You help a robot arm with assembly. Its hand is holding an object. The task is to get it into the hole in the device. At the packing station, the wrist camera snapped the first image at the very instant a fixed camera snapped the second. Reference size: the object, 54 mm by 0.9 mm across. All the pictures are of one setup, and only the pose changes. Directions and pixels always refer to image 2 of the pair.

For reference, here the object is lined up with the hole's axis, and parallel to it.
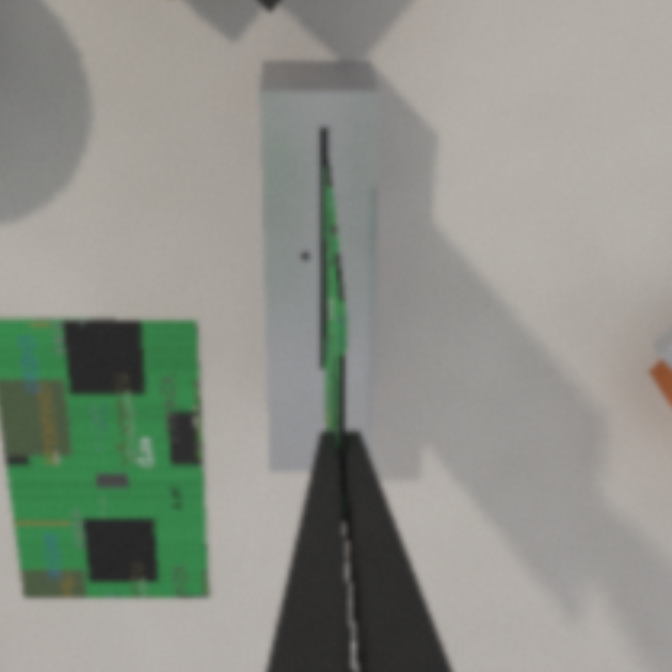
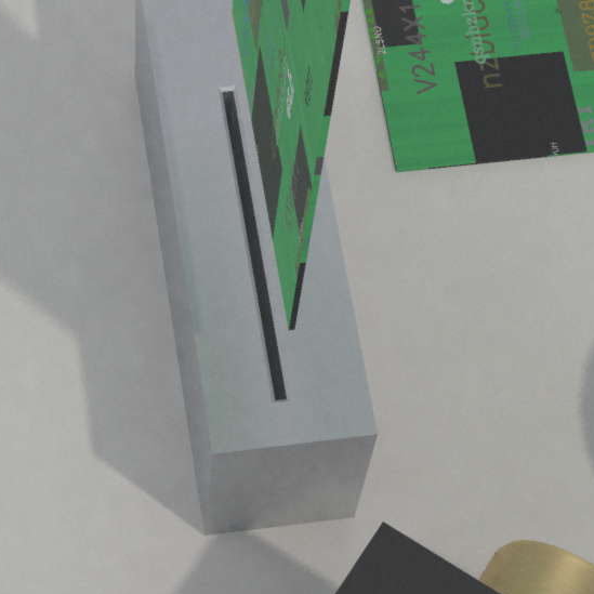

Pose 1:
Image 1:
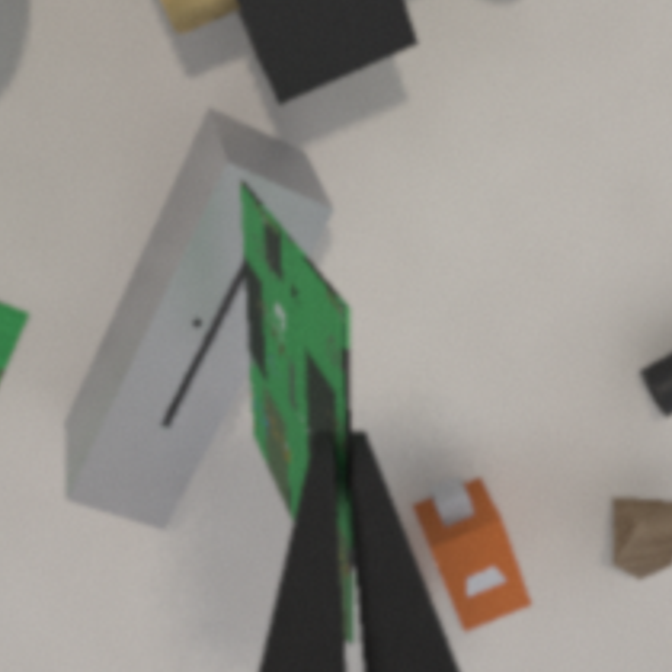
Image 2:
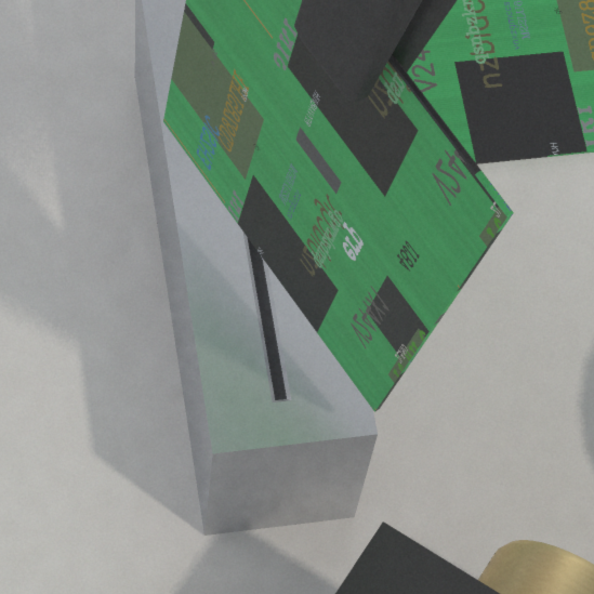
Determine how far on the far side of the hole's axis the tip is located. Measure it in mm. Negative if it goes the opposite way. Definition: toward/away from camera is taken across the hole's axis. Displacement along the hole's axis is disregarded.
-12

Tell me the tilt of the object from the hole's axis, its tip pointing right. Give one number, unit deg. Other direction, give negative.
-4

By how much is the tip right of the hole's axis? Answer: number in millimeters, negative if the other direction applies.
3

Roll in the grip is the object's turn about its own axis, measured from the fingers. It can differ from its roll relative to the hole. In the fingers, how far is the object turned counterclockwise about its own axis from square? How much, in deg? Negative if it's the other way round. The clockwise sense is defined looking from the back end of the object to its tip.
1

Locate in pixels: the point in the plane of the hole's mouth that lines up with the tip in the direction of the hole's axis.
(263, 307)

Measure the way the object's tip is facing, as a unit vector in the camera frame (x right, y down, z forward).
[-0.06, 0.28, 0.96]

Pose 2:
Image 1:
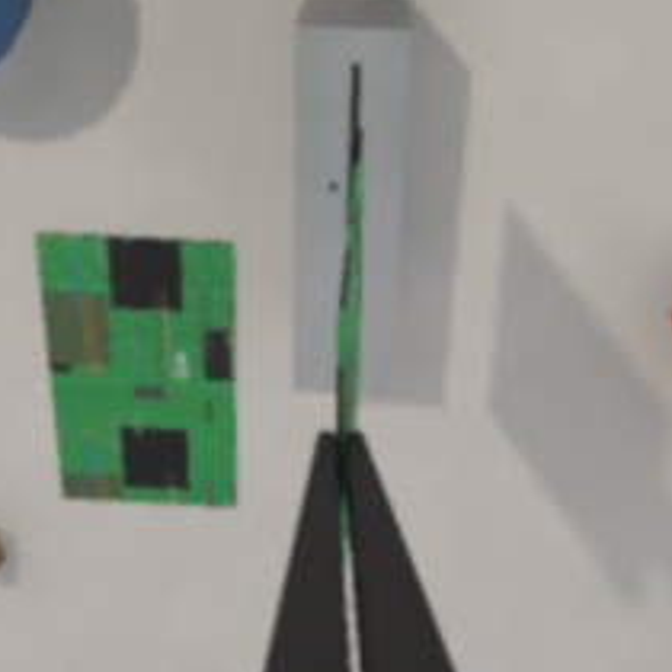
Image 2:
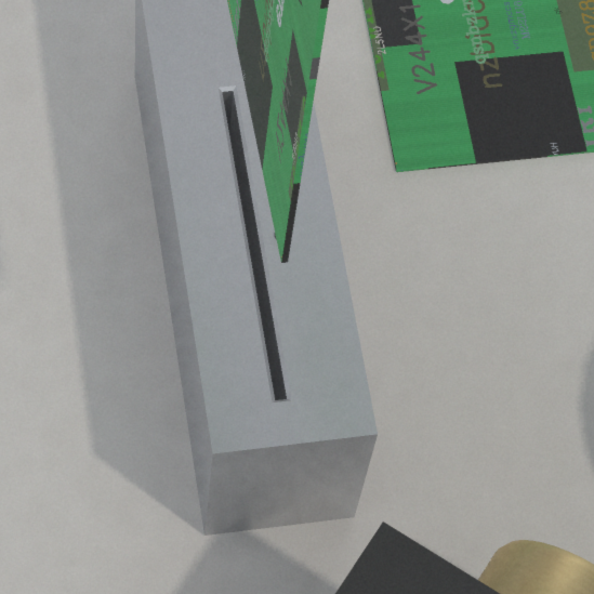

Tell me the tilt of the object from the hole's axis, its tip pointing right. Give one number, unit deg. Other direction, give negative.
0

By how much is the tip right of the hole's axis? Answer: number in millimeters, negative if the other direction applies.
-3

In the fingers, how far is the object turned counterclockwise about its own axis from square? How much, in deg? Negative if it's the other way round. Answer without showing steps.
0

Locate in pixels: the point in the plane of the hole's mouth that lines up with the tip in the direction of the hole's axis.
(234, 236)

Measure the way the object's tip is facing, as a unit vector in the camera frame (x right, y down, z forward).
[-0.01, 0.44, 0.90]

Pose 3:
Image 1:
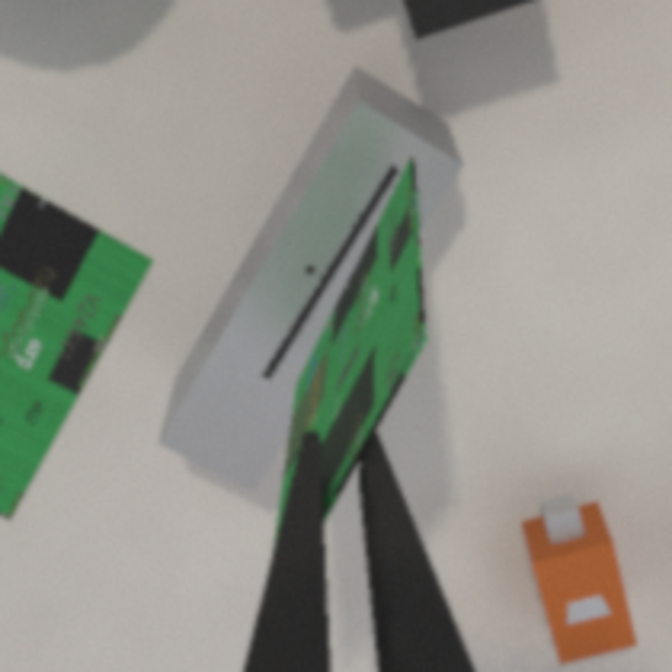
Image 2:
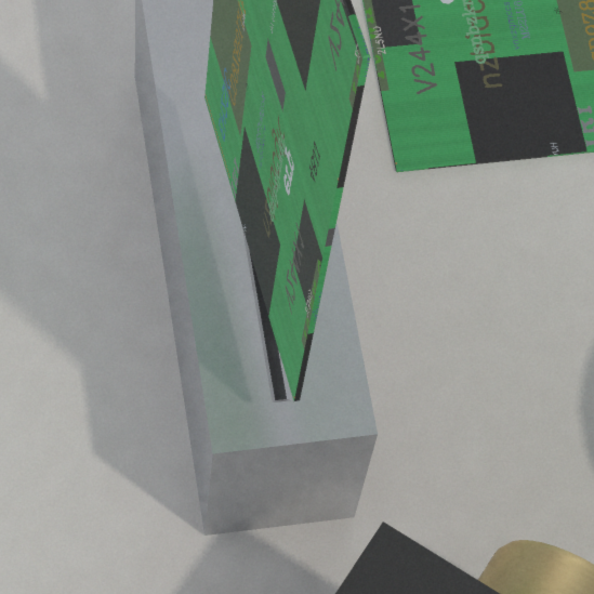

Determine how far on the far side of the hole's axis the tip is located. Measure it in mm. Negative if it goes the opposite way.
-7

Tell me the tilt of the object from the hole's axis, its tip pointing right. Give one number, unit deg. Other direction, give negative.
-1

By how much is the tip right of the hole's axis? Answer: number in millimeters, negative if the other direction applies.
0

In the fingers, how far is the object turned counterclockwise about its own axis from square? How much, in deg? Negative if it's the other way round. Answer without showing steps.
-25

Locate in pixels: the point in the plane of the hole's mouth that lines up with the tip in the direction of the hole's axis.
(246, 276)

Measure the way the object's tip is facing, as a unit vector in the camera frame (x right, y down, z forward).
[-0.02, 0.47, 0.88]
